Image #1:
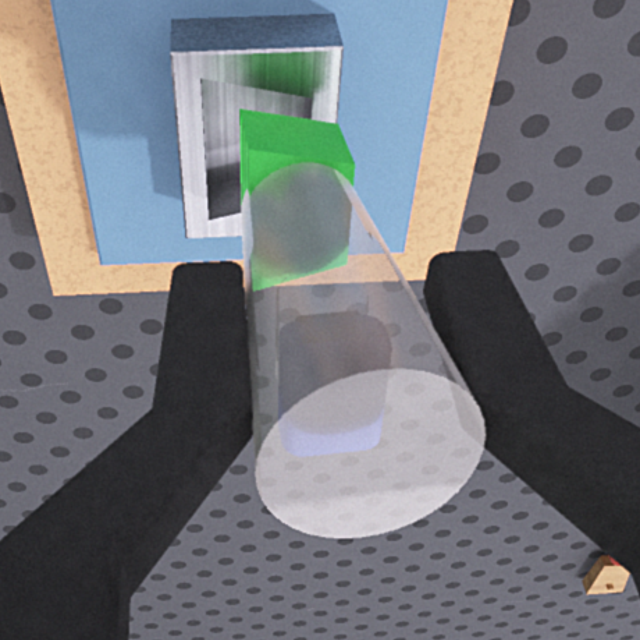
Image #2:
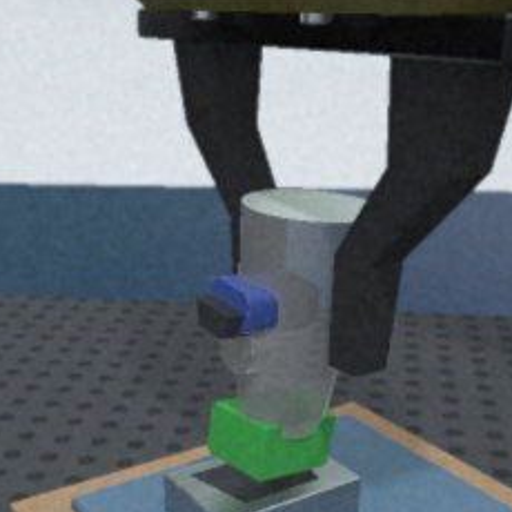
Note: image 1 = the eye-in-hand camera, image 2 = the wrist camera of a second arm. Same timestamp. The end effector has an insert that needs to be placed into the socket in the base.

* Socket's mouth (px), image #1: [257, 152]
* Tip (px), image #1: [287, 174]
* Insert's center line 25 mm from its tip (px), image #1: [315, 271]
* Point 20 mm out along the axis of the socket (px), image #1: [265, 231]
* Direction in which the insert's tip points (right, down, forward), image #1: [-0.11, -0.63, 0.77]
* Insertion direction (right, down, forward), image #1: [-0.05, -0.70, 0.71]
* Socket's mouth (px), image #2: [261, 474]
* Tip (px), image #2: [273, 458]
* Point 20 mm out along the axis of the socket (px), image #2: [262, 397]
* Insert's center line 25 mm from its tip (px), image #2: [288, 358]
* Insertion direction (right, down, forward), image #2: [0.03, 0.88, 0.47]
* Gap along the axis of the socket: 6 mm
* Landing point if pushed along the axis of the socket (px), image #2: [272, 482]
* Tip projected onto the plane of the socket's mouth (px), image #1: [283, 151]

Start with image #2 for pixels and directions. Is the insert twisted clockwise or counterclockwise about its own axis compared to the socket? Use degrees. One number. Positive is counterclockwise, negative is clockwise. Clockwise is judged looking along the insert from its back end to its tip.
0.0

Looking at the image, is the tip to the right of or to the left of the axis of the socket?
Right

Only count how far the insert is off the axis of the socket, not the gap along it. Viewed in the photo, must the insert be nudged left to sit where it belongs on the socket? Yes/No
Yes

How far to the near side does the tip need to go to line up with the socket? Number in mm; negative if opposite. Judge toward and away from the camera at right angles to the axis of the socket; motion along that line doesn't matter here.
-4

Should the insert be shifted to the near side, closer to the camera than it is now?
No

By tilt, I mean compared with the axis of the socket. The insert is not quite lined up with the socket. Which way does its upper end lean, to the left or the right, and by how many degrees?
To the right, 6.3°

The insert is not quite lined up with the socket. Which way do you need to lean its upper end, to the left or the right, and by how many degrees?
To the left, 6.3°

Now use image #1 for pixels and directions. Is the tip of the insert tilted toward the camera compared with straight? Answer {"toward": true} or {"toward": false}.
{"toward": false}

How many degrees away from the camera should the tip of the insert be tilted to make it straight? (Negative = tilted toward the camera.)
-4.5°
